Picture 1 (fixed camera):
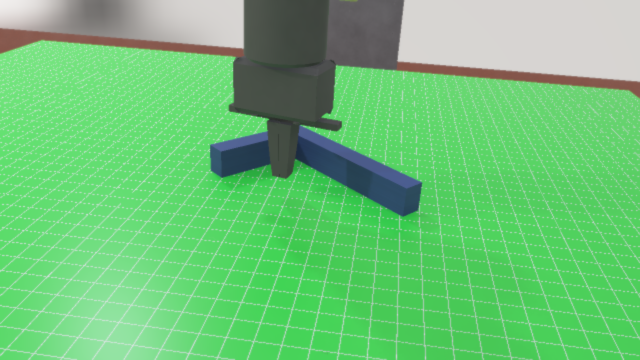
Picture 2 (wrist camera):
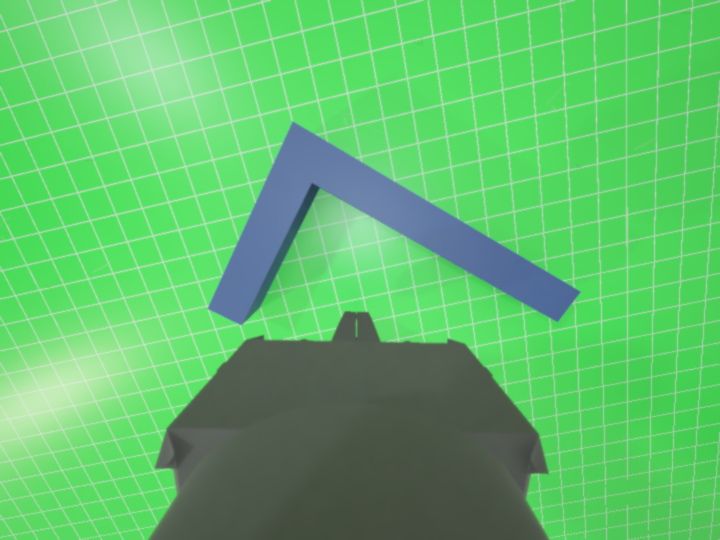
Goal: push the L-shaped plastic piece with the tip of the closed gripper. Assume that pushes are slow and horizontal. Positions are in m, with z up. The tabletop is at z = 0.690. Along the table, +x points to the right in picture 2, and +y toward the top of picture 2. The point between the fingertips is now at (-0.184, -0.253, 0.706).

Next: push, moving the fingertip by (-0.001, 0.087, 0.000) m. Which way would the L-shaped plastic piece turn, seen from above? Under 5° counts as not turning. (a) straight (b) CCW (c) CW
c

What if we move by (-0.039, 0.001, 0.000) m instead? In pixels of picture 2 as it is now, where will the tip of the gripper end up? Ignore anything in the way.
(283, 318)

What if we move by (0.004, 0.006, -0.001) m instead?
(363, 309)

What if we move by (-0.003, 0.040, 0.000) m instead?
(350, 248)

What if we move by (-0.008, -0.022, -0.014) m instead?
(343, 345)
